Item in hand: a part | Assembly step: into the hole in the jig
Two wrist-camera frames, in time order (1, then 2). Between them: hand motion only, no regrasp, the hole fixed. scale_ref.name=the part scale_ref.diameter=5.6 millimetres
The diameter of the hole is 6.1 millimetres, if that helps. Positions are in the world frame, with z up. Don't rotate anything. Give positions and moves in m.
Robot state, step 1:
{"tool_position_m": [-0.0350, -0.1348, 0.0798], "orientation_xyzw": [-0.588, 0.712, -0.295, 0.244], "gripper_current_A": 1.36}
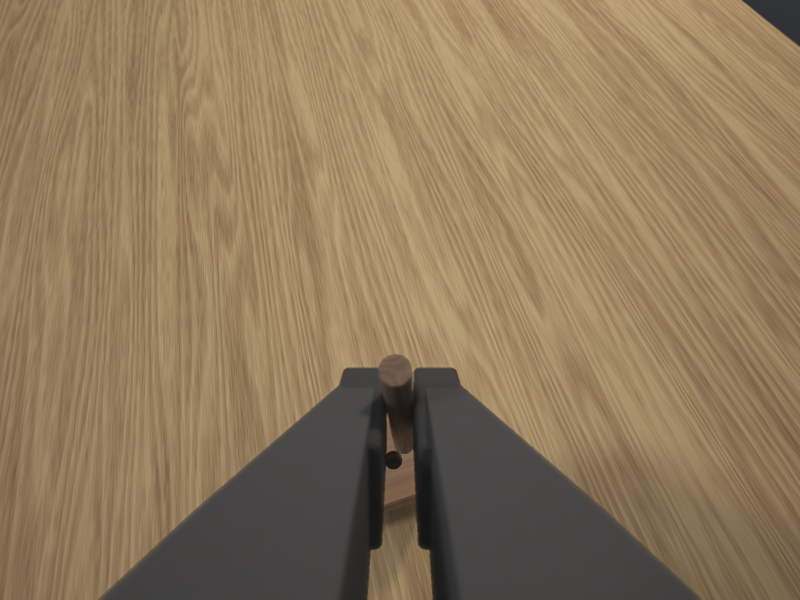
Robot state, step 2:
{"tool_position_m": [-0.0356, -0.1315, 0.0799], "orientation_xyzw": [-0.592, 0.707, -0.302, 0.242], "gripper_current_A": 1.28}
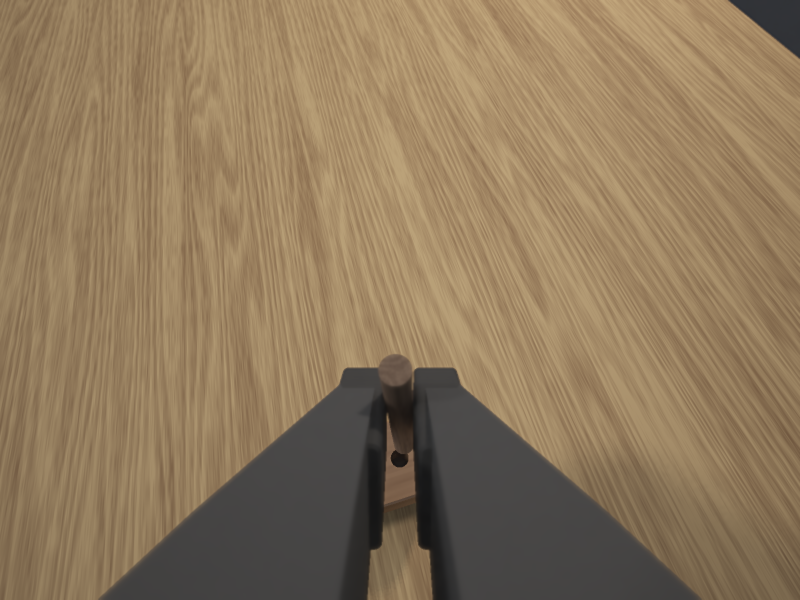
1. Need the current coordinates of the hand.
[-0.0356, -0.1315, 0.0799]
